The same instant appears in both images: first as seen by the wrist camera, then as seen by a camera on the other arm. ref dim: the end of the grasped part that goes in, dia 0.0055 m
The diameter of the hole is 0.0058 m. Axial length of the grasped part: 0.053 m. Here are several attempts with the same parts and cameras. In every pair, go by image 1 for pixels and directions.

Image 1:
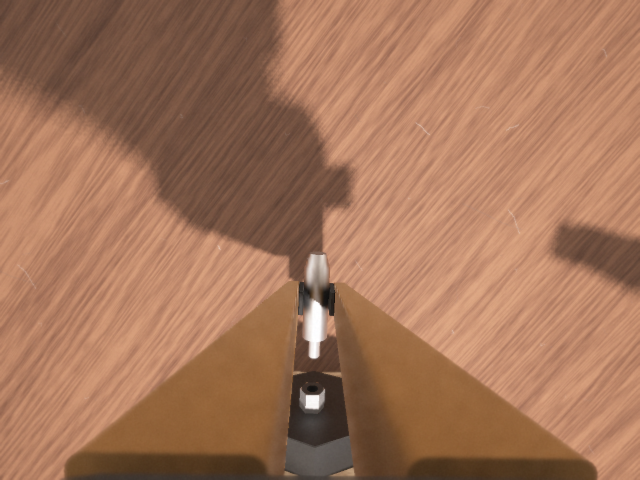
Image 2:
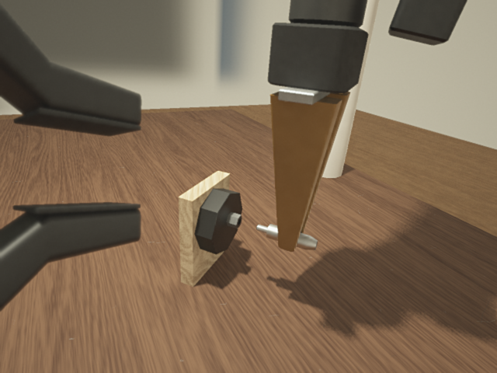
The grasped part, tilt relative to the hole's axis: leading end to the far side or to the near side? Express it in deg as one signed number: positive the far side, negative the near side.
0

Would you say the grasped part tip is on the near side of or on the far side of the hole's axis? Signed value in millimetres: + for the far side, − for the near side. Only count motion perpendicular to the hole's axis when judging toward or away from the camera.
0.0

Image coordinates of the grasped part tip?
[313, 356]

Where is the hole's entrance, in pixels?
[312, 388]

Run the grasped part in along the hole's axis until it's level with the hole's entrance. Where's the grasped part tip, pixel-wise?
[312, 388]

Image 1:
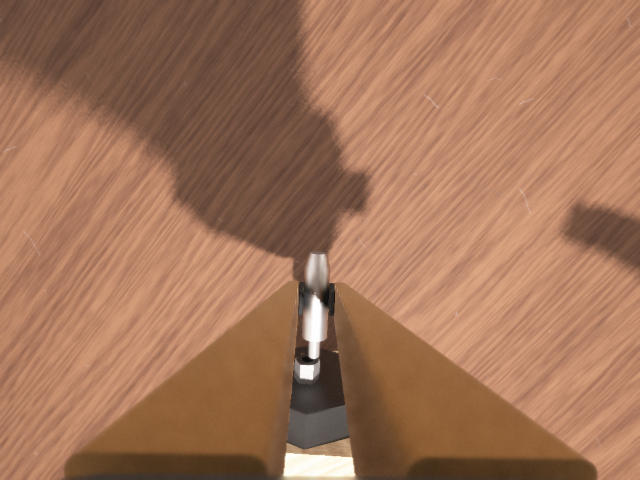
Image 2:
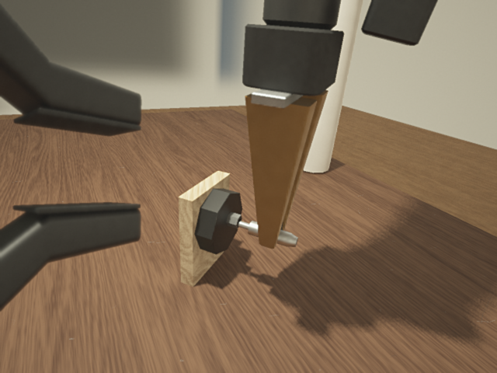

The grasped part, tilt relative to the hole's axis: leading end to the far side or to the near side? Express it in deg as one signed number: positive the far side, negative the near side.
-2

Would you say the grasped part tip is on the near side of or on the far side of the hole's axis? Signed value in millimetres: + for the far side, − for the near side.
0.0

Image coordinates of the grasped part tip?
[313, 357]

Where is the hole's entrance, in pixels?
[307, 359]

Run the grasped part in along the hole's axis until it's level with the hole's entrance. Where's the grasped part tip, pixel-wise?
[313, 359]

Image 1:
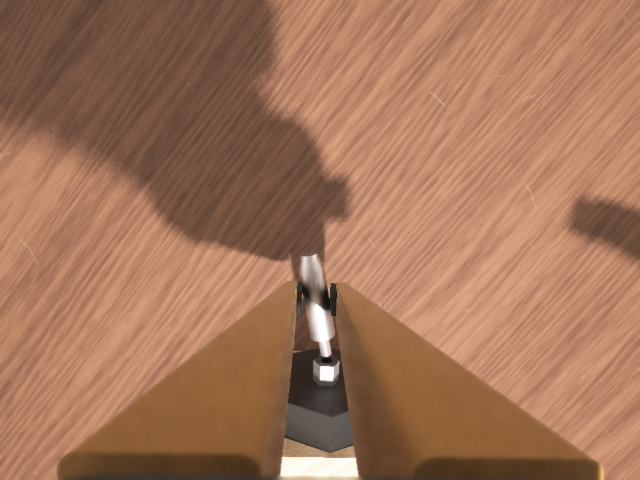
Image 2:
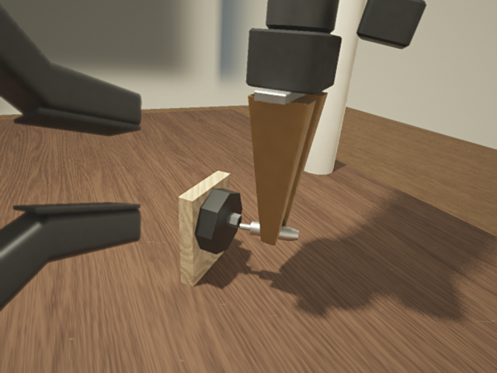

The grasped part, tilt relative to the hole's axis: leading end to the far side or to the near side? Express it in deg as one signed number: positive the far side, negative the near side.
2

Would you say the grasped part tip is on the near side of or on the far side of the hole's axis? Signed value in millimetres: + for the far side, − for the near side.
4.2

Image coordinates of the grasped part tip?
[326, 355]

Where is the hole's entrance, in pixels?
[326, 360]

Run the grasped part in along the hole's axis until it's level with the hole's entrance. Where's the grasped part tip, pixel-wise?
[326, 356]
